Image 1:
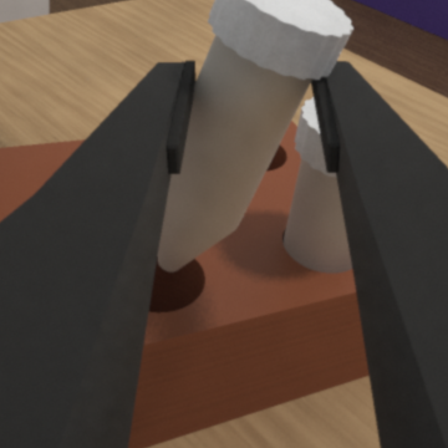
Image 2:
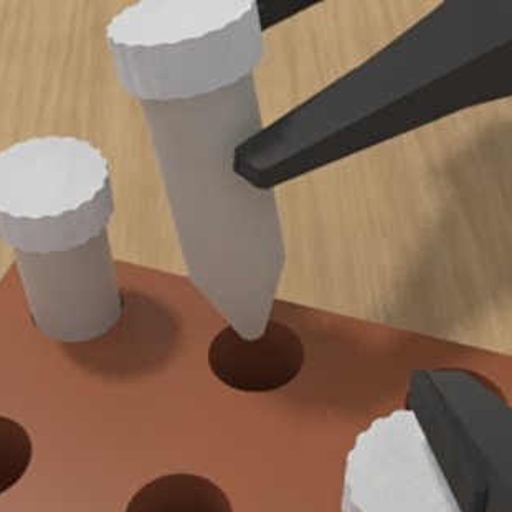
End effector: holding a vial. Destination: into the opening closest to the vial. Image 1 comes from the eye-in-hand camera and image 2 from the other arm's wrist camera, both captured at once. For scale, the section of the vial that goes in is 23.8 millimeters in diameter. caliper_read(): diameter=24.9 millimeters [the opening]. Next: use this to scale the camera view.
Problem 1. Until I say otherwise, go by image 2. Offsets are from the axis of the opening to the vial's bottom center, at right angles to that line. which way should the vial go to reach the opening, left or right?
right

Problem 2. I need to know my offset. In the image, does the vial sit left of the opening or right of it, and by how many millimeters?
Left of it, 1 mm

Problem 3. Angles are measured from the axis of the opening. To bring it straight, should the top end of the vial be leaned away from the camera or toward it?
Lean it 10 degrees toward the camera.

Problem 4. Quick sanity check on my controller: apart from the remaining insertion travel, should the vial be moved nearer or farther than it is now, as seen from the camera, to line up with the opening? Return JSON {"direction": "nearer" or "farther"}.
{"direction": "nearer"}

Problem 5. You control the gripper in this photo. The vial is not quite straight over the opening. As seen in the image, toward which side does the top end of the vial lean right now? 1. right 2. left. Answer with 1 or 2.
2

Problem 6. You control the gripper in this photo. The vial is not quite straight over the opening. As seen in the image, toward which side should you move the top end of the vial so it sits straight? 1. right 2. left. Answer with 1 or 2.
1

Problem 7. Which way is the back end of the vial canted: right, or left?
It's canted left.
